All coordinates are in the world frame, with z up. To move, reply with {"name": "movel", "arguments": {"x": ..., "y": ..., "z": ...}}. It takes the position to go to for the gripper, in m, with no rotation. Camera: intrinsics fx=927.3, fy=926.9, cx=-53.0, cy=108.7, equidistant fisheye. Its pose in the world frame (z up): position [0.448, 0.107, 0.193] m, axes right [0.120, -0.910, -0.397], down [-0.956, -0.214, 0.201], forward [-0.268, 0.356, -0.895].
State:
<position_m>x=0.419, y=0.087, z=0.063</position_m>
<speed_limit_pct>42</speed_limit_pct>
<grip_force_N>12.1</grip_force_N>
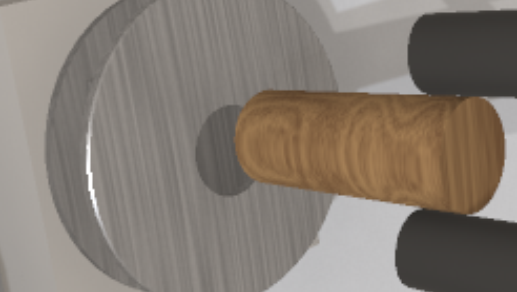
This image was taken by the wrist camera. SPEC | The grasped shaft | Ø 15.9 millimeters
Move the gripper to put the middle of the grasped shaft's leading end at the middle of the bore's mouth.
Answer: {"name": "movel", "arguments": {"x": 0.414, "y": 0.093, "z": 0.058}}
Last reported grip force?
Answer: 12.1 N
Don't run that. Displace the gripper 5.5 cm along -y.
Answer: {"name": "movel", "arguments": {"x": 0.419, "y": 0.032, "z": 0.063}}
